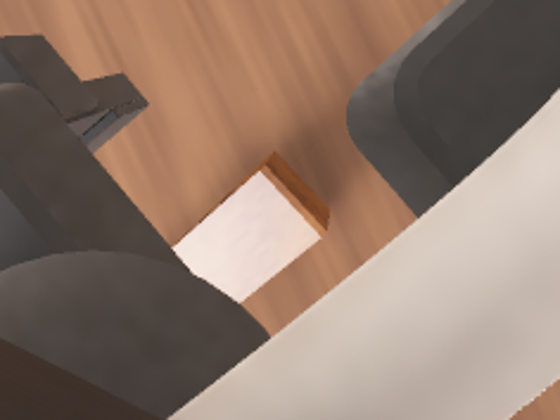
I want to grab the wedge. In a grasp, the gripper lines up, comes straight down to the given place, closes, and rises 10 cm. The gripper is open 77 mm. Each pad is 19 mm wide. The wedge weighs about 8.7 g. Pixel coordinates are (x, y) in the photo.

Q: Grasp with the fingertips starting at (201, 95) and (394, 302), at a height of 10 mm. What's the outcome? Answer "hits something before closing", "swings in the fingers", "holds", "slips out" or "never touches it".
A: holds
